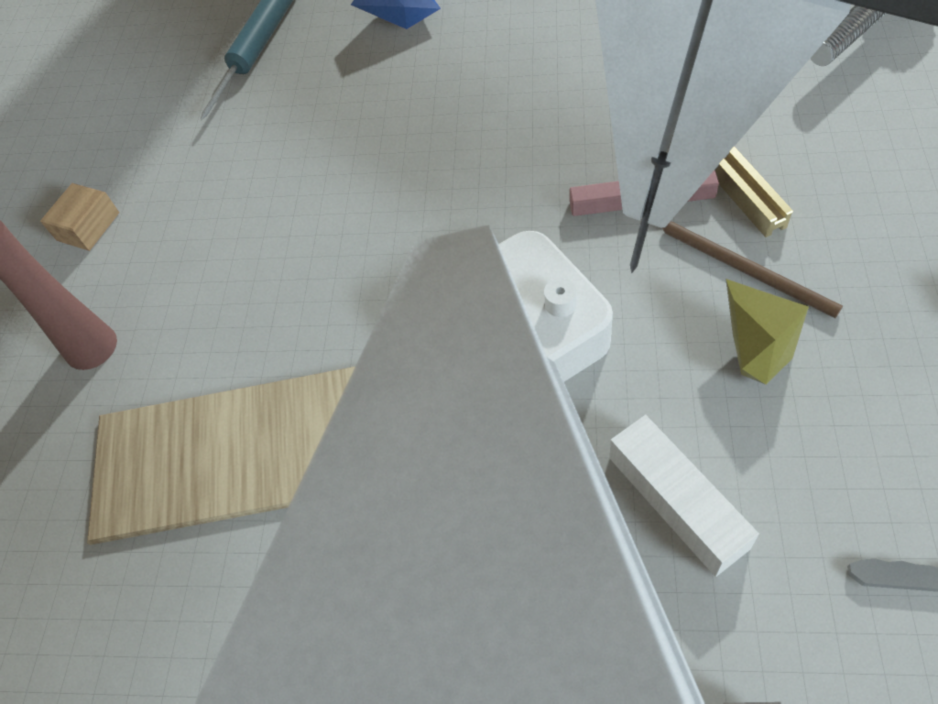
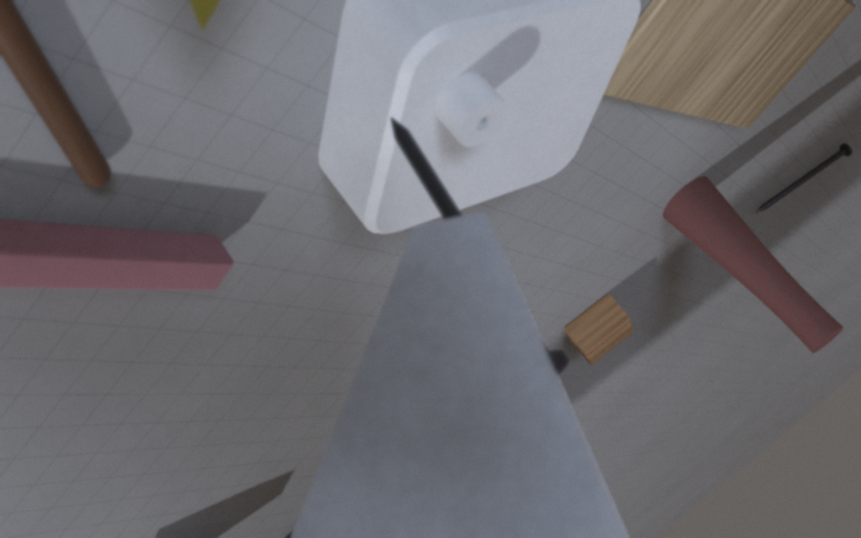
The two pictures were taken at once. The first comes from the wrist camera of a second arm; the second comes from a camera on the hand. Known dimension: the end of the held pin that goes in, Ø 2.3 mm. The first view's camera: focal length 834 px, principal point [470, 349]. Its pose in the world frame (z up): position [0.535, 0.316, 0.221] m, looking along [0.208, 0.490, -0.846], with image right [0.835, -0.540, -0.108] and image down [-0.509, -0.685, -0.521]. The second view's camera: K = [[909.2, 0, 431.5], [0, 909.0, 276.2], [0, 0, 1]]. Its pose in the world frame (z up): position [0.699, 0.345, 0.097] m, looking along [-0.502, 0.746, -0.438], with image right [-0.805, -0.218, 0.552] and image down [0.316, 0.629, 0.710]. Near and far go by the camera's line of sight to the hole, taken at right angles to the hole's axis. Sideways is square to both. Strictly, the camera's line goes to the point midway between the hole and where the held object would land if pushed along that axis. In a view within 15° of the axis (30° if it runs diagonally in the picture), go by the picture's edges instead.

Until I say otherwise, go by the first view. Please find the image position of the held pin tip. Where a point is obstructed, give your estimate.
[631, 273]
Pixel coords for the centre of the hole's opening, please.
[560, 290]
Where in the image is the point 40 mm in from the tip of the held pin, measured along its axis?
[659, 166]
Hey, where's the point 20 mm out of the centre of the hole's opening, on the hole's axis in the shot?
[559, 247]
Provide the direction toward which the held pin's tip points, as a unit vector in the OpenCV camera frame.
[-0.02, 0.58, 0.81]
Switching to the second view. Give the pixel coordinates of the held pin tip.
[391, 117]
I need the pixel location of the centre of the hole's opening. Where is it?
[484, 123]
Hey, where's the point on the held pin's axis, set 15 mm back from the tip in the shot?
[439, 195]
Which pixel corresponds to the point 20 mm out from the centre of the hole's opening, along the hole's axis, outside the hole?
[564, 212]
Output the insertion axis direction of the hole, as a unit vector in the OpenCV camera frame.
[-0.55, -0.71, 0.44]
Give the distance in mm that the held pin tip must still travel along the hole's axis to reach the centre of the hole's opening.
1.0 mm
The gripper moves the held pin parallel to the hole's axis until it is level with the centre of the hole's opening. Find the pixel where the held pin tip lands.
[387, 113]
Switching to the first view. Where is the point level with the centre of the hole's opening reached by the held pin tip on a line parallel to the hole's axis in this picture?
[631, 275]
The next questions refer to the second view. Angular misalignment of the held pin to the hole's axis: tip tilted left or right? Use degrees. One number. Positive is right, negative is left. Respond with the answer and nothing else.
6
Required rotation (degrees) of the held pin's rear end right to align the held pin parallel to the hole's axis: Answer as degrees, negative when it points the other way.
6
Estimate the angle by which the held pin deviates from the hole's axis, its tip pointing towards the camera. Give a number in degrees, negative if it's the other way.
-6
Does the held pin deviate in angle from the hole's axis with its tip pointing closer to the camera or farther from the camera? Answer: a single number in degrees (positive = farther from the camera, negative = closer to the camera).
6
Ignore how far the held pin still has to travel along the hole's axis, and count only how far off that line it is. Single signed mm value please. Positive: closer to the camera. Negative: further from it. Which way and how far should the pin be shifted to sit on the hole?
-18.8
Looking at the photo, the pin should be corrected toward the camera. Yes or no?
No
